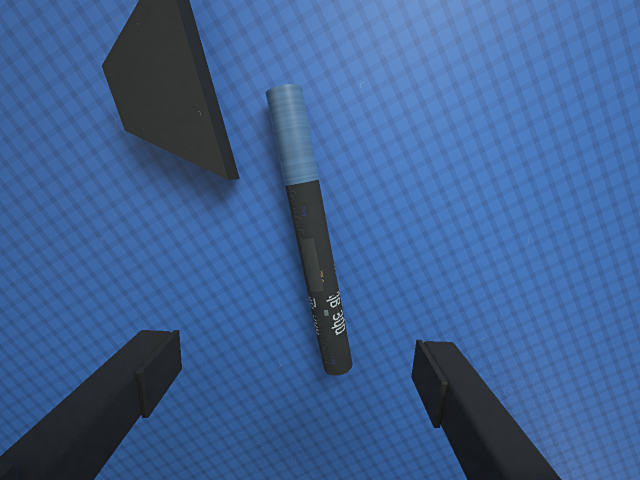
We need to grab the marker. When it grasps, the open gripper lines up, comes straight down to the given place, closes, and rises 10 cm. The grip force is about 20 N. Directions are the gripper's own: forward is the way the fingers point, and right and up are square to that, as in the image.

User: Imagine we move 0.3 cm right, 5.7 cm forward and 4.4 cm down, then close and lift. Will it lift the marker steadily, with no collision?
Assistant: Yes
